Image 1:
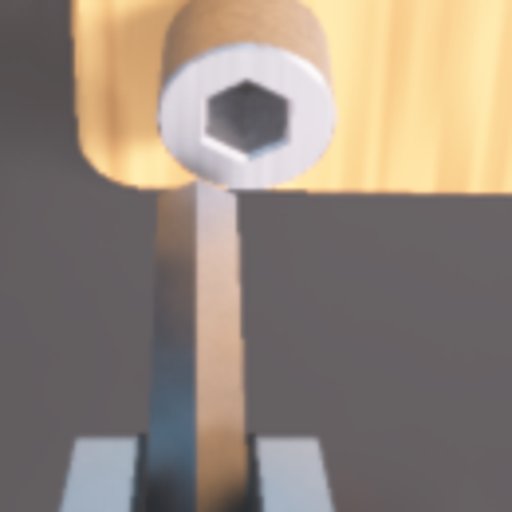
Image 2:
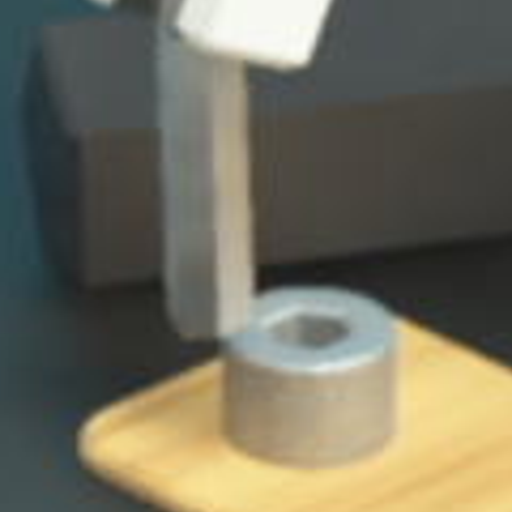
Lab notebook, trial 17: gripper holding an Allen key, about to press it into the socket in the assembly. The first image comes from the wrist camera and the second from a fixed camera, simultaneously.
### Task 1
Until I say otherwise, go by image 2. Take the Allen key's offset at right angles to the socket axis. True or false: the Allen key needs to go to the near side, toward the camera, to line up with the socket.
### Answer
False
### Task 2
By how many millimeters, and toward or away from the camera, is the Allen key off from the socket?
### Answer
2.9 mm toward the camera.
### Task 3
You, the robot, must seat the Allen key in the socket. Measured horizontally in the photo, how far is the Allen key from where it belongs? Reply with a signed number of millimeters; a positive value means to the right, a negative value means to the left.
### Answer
-10.6 mm
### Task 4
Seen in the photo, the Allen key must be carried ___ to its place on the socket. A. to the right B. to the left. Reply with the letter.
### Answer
A
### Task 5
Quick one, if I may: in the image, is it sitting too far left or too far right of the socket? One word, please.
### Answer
left
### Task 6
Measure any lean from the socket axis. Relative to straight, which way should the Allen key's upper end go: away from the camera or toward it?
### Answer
Its upper end should go away from the camera.
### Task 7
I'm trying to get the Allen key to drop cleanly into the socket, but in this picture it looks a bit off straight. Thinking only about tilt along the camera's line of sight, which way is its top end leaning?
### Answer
Toward the camera
